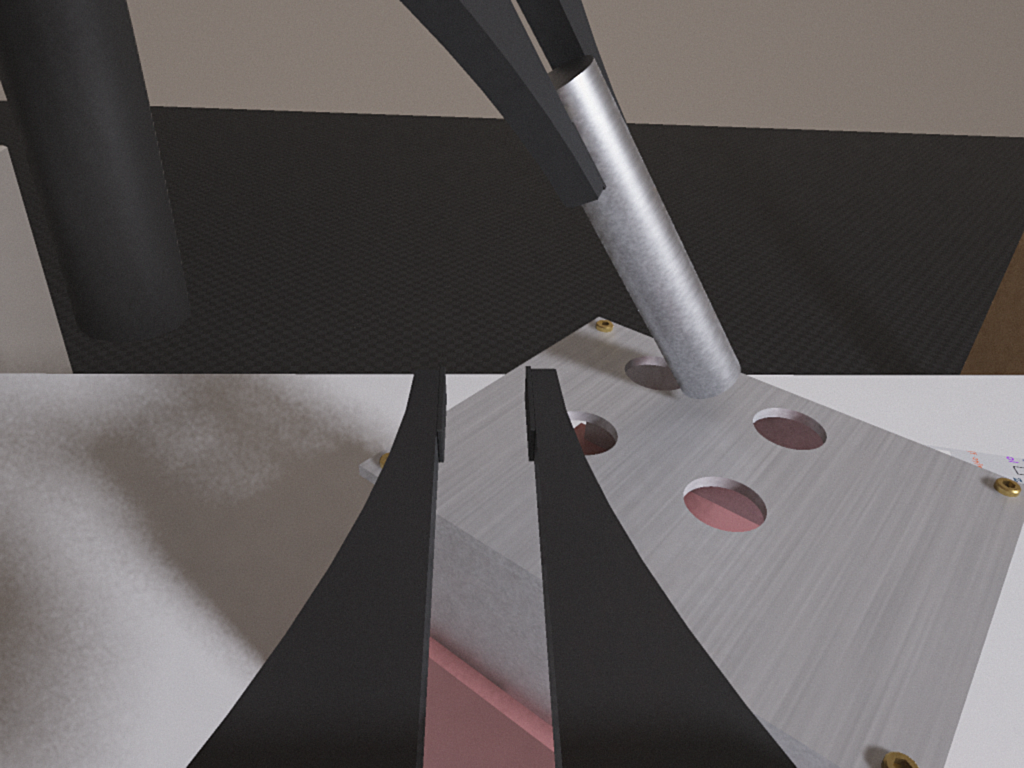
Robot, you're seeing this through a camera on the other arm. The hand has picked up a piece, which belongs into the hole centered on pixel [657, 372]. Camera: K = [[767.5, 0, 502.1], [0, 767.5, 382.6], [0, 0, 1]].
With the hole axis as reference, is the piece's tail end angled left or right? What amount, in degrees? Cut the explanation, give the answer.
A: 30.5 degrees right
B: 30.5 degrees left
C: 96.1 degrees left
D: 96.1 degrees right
B
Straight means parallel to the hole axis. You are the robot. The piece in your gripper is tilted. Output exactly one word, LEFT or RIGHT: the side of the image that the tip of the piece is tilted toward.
RIGHT
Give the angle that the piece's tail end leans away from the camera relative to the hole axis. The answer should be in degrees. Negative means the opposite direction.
-13.3
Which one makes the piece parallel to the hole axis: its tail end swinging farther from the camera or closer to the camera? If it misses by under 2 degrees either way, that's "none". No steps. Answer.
farther
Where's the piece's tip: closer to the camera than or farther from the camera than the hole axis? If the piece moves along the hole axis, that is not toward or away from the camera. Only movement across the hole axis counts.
closer
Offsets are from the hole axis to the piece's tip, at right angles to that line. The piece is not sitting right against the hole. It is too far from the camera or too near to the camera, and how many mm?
Too near to the camera, by 7.3 mm.
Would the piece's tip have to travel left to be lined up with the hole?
yes
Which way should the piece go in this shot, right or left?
It should go left.
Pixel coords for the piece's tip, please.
(710, 377)
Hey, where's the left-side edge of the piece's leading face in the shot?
(681, 382)
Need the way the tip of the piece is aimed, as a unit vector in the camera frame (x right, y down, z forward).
[0.50, 0.71, 0.50]
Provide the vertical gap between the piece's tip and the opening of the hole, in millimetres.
6.3
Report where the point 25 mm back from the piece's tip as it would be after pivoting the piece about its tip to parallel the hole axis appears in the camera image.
(729, 296)
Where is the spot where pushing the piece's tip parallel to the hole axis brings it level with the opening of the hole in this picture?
(705, 395)
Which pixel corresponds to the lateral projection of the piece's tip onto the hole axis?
(660, 354)
